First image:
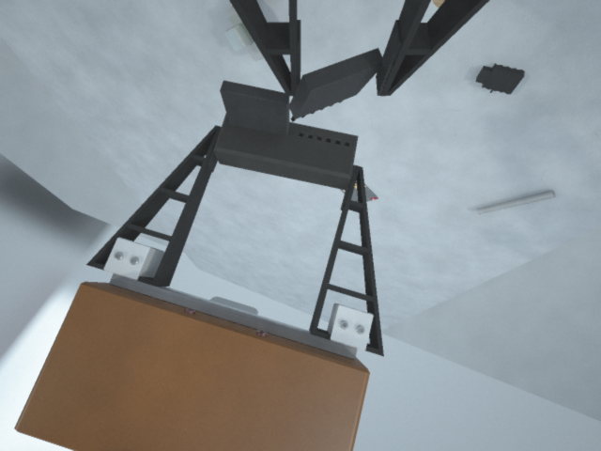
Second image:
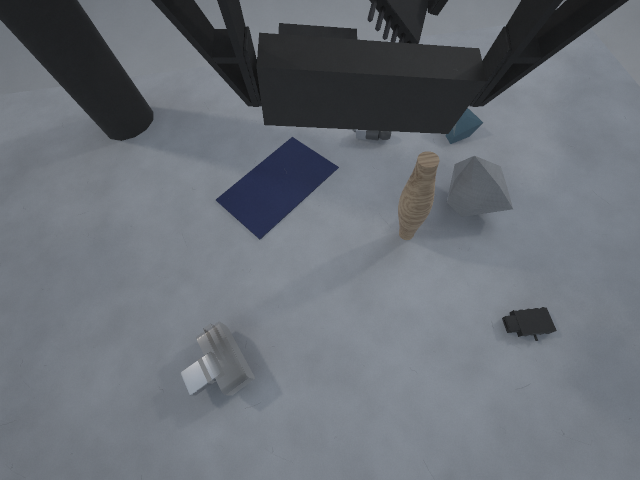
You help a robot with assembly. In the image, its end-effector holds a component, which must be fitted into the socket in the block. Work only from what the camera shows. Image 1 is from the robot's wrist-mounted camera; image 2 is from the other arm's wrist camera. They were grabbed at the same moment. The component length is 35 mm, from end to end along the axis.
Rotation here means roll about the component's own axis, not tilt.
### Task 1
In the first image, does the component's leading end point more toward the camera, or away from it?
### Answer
away

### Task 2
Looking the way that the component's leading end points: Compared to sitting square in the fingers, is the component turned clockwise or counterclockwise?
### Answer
counterclockwise

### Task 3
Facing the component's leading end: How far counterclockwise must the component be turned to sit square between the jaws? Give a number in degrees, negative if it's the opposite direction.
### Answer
+26

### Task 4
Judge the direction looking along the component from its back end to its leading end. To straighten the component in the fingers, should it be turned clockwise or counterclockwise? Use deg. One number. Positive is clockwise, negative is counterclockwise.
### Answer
+26

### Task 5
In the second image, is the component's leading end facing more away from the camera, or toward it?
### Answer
toward
